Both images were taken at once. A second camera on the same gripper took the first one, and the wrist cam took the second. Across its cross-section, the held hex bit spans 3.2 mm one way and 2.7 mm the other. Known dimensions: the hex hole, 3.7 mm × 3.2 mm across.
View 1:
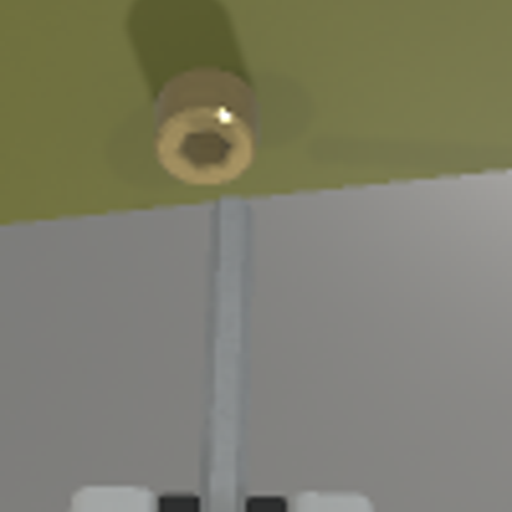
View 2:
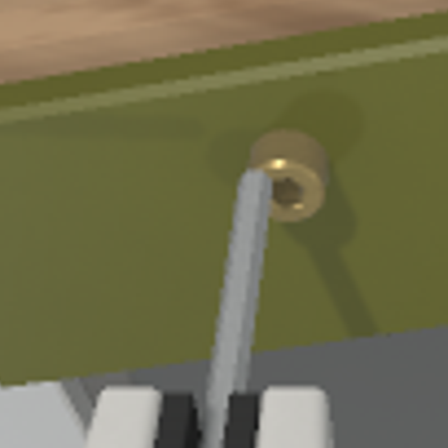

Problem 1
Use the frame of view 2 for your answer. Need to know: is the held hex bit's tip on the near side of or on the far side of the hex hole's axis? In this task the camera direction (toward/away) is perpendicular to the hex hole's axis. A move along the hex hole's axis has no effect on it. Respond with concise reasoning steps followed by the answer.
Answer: View 2: tip at (256, 181), hex hole at (284, 194)
View 1: tip at (232, 209), hex hole at (205, 151)
Let g be the gap along the axis, d the offset away from view 2's camera, and s the offset to the right in view 2
s ≈ -2.8 mm
In view 2 it looks -0.8 mm out along the axis: 0.67 g + 0.75 d + 0.01 s = -0.8
In view 1 it looks 4.1 mm out along the axis: 0.67 g - 0.73 d - 0.14 s = 4.1
Solving: g = 2.2 mm, d = -3.0 mm
=> Near side

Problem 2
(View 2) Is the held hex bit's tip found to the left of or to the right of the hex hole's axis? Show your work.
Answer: Tip at (256, 181), hex hole at (284, 194)
Gap along the axis ≈ 2.3 mm
Pushed straight in, it lands at (258, 164)
Its miss has a component of 30.0 px left
Scale that way ≈ 10.88 px/mm
Offset = 30.0 / 10.88 = 2.8 mm
=> Left

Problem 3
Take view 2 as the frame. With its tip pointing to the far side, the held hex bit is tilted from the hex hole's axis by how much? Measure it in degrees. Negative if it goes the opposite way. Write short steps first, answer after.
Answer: If it were straight, the held hex bit would be seen about 41° from end-on
It's seen about 41° from end-on
Its rear end leans 41 - 41 = 0°
=> 0

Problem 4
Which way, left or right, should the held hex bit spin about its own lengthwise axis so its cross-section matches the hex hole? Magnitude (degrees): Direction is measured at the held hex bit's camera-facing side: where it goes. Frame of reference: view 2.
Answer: Can't tell exactly from this view: somewhere between 30° left and 7° right. I'd look again from closer, or from another side.
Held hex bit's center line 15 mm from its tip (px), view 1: (227, 363)
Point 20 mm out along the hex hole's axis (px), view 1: (195, 356)
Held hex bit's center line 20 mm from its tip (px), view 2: (233, 338)
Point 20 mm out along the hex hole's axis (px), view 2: (265, 348)
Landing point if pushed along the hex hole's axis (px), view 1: (232, 188)
